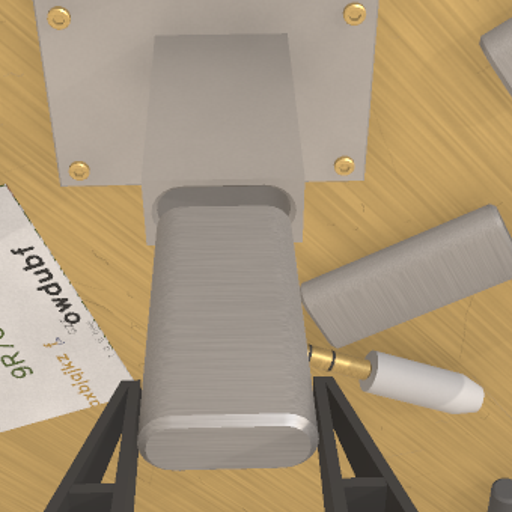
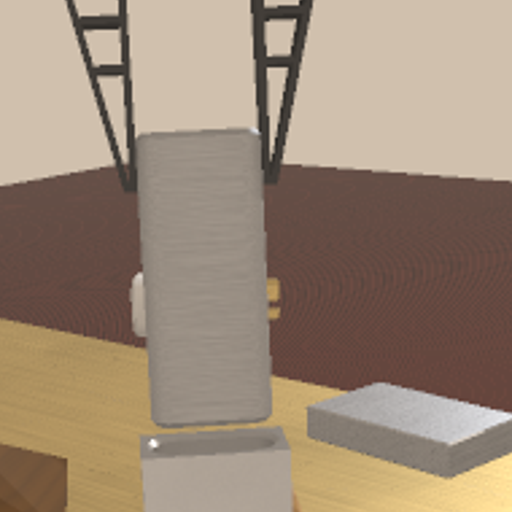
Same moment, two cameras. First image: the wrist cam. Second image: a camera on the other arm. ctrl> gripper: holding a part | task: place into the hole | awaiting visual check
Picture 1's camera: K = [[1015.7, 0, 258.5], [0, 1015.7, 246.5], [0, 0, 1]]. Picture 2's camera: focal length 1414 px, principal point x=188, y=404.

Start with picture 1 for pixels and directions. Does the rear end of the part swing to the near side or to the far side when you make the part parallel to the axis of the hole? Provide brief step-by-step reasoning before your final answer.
Tip at x=224, y=226
50 mm back along its center line: x=227, y=403
If it were straight, that would be at x=227, y=433
The difference has a component of 28.4 px to the near side
At about 4.56 px/mm, that's 28.4 / 4.56 = 6.2 mm
Its rear end leans asin(6.2 / 50) = 7° that way, so its tip points to the far side
=> far side
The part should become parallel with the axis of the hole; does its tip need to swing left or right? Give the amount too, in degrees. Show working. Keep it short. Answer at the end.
Tip at x=224, y=226
50 mm back along its center line: x=227, y=403
If it were straight, that would be at x=227, y=433
The difference has a component of 0.8 px right
At about 6.82 px/mm, that's 0.8 / 6.82 = 0.1 mm
Its rear end leans asin(0.1 / 50) = 0° that way
=> 0°
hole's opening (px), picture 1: x=224, y=212
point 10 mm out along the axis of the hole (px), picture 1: x=224, y=245
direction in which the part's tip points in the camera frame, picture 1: [-0.04, -0.53, 0.85]
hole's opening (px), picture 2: x=213, y=442
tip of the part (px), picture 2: x=212, y=422
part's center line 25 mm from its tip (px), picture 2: x=206, y=301
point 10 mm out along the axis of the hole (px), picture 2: x=211, y=396
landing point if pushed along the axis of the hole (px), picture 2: x=213, y=442
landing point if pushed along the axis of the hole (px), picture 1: x=224, y=212
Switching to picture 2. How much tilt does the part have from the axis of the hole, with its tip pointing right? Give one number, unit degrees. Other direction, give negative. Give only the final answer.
0
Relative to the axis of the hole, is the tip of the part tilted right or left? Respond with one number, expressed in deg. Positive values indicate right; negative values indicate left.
0
